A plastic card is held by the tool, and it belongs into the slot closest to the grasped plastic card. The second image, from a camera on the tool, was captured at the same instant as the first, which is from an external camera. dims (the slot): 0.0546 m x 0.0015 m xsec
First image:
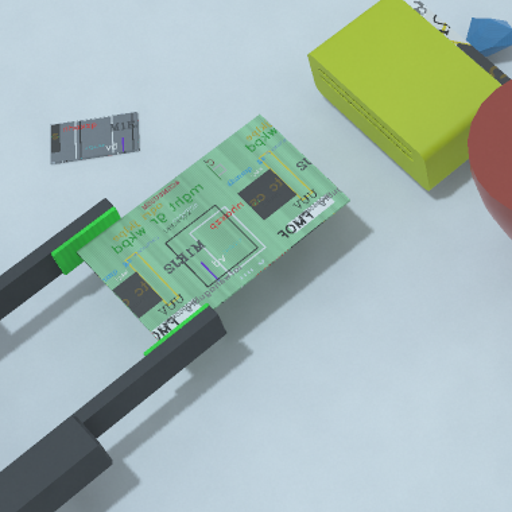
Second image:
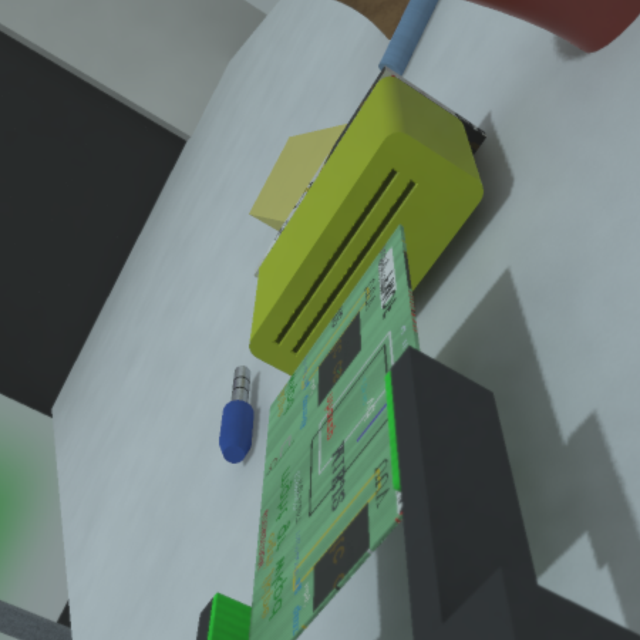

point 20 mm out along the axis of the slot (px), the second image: (332, 300)
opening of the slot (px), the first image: (364, 110)
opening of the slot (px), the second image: (332, 262)
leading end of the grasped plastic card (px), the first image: (304, 156)
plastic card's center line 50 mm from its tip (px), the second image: (332, 455)

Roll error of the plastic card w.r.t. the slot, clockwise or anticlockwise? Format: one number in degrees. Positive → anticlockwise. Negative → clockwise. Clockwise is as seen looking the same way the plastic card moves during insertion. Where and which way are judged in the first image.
0
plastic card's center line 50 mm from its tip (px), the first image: (199, 237)
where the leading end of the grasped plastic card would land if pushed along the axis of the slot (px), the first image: (364, 110)
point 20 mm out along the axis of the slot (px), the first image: (324, 141)
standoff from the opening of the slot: 3.0 cm
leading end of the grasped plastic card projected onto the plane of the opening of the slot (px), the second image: (332, 262)
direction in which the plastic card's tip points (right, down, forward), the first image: [0.71, -0.61, 0.37]
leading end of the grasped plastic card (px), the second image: (332, 321)
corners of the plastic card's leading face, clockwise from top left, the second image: (396, 229), (399, 231), (276, 403), (273, 401)

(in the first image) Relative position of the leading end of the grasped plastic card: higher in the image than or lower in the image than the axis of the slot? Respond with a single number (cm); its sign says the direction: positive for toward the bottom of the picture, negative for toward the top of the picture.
0.0

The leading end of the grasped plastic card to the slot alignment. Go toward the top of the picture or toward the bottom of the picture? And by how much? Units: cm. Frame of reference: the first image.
0.0 cm

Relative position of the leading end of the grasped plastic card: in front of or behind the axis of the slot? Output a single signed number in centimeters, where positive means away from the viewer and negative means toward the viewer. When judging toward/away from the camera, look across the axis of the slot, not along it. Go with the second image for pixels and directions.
0.0
